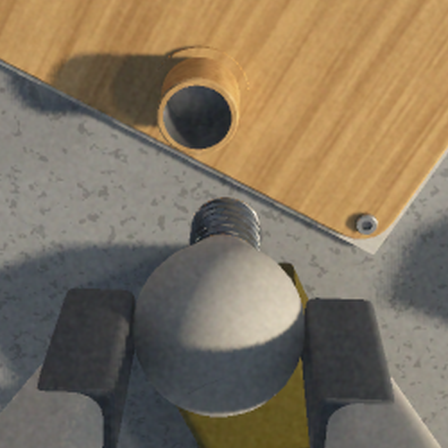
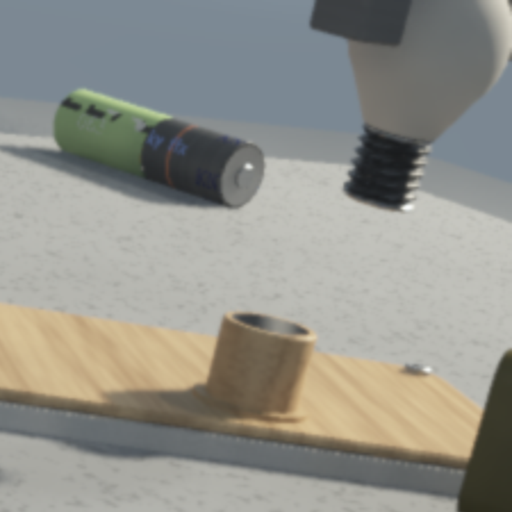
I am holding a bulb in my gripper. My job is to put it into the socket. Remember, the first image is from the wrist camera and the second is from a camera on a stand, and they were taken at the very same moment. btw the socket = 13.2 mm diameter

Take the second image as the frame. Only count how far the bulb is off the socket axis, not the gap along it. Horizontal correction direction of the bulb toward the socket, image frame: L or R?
L
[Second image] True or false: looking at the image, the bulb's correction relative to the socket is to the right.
False
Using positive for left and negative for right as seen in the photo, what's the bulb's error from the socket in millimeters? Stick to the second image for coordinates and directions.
-11.5 mm
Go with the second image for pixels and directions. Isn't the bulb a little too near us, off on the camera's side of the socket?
Yes
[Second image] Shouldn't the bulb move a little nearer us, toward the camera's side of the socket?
No
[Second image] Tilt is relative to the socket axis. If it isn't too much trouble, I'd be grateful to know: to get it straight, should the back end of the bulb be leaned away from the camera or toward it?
Away
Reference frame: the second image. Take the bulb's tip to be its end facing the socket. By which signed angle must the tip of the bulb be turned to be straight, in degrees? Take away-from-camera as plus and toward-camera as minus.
-4°
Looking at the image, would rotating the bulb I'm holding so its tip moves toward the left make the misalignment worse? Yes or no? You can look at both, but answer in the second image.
Yes
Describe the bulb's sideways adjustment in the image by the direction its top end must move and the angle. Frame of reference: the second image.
Left, 3°
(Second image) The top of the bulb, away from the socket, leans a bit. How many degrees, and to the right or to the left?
3° to the right
